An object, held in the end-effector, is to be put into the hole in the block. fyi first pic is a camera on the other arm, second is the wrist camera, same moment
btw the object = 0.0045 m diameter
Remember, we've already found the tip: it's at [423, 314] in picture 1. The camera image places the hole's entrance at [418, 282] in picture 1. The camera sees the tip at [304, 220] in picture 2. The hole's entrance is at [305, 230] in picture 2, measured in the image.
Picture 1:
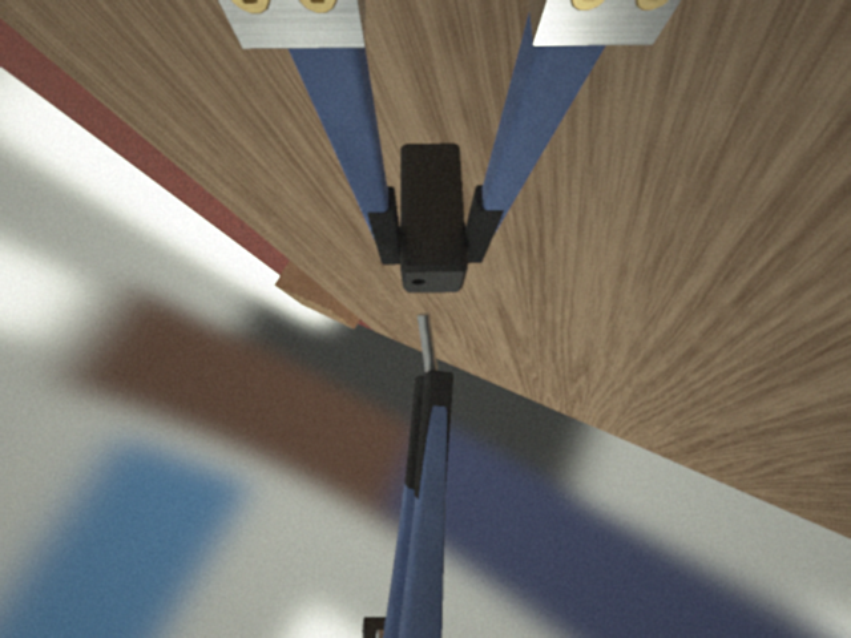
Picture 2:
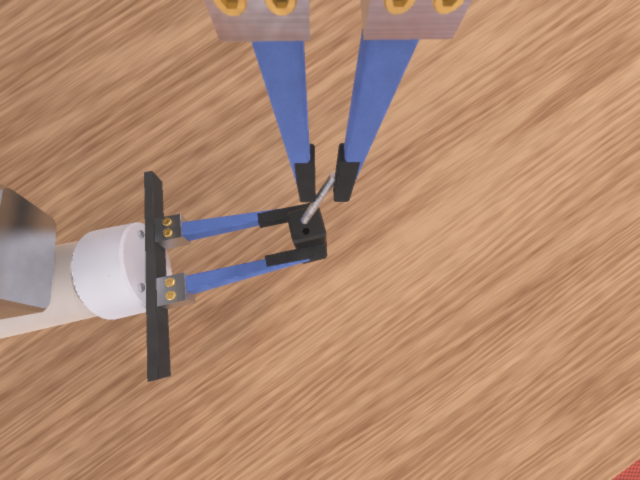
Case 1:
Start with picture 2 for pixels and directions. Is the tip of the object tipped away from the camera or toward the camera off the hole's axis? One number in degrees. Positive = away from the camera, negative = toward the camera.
-8

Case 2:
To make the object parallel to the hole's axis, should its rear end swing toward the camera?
Yes

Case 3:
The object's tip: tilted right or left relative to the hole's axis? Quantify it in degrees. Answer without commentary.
Left, 30°

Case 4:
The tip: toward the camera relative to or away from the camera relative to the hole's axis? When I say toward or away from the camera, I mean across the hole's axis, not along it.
Away

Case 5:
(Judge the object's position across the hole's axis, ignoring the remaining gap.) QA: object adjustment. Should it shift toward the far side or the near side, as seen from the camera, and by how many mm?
Near side, 1 mm
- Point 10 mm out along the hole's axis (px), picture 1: [419, 308]
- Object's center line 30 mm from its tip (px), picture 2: [327, 186]
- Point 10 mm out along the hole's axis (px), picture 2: [304, 224]
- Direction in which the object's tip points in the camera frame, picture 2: [-0.42, 0.52, 0.74]
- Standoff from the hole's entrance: 12 mm
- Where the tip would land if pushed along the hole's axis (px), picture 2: [306, 228]
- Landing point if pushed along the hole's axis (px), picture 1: [422, 282]

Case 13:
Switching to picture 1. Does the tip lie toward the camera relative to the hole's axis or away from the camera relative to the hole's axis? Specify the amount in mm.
0 mm
